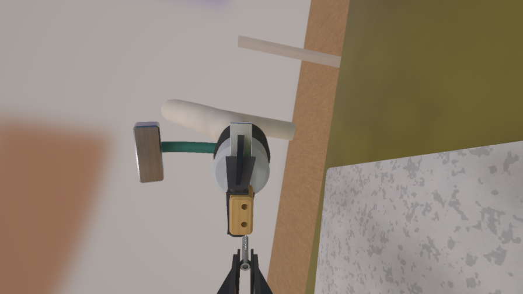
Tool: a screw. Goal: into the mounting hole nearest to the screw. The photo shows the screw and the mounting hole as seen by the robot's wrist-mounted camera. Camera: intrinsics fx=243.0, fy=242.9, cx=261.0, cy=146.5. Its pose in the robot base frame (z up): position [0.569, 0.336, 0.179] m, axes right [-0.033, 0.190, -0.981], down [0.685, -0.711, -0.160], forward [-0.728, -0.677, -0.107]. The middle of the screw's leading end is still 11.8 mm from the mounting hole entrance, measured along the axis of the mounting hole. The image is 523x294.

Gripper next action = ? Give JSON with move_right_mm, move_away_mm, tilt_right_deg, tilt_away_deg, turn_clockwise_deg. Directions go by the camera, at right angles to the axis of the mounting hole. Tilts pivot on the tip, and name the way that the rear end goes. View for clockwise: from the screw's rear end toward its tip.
{"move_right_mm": -0.9, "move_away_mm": -1.7, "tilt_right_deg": -1, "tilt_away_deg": 0, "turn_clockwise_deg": 0}
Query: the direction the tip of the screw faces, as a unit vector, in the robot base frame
[-0.90, -0.43, 0.01]
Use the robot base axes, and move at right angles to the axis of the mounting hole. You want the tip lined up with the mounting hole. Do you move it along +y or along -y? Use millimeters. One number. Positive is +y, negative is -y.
+1.4
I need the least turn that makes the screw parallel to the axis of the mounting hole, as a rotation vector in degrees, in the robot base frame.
[0, -1, 0]
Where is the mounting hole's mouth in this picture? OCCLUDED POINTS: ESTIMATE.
(244, 224)
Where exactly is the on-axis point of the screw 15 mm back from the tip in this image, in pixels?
(245, 254)
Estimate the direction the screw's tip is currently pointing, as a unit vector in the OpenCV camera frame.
[-0.06, -0.31, 0.95]
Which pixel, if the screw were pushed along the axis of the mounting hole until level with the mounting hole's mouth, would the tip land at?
(245, 226)
